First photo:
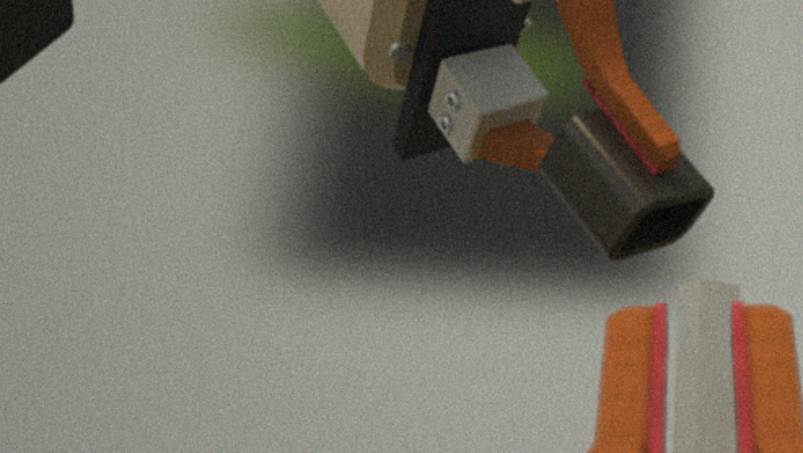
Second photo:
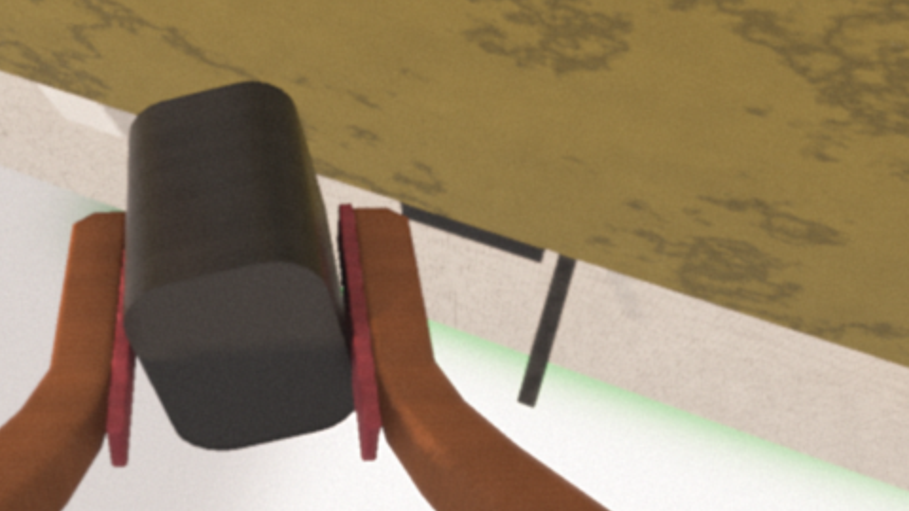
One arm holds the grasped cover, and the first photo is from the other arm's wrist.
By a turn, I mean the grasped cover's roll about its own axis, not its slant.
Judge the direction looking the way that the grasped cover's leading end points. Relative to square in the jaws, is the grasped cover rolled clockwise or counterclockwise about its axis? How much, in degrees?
Counterclockwise, 14°
